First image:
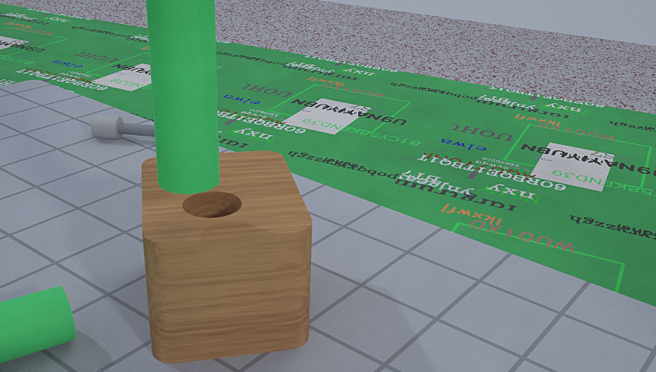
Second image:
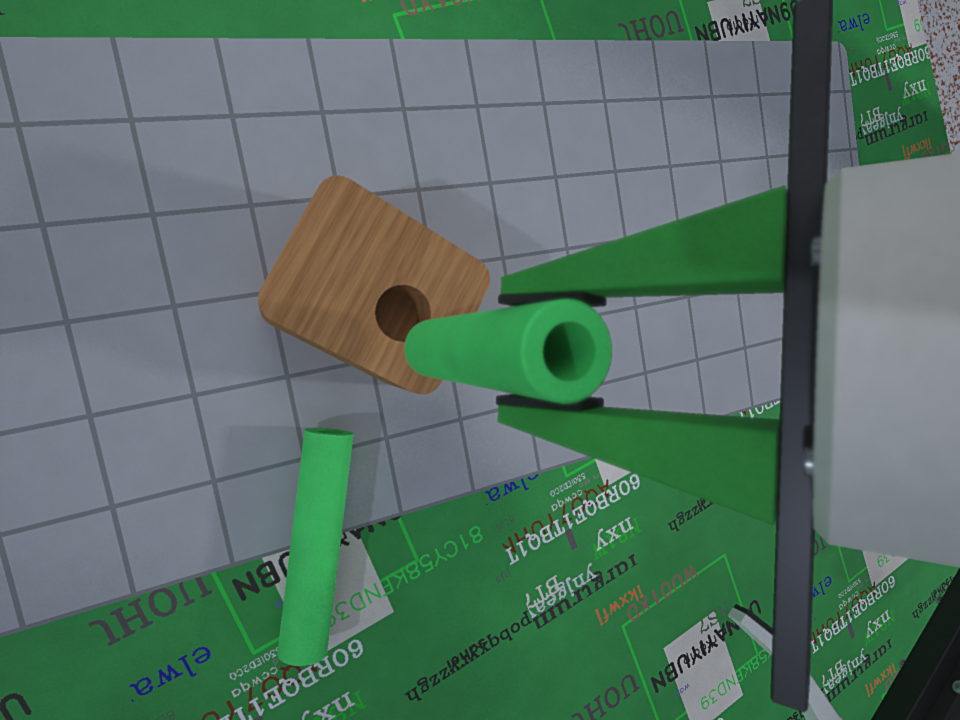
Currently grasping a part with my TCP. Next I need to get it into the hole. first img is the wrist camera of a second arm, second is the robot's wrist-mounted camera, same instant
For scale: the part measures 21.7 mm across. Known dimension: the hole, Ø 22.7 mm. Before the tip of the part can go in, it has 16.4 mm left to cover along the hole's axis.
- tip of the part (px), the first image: (189, 180)
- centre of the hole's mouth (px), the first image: (212, 204)
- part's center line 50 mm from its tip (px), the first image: (182, 42)
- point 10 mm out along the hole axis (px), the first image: (211, 180)
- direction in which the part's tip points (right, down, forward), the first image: [-0.04, 0.91, 0.42]
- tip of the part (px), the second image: (432, 348)
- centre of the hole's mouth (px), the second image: (403, 313)
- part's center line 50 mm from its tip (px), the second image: (480, 349)
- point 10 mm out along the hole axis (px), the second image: (409, 311)
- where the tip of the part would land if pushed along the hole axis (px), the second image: (421, 348)
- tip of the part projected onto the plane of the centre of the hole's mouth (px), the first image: (191, 221)
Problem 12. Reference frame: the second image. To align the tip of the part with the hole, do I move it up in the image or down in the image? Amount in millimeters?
up, 13.8 mm
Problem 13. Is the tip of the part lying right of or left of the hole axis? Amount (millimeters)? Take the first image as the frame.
left, 8.1 mm
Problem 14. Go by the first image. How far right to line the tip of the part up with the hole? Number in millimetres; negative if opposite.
8.1
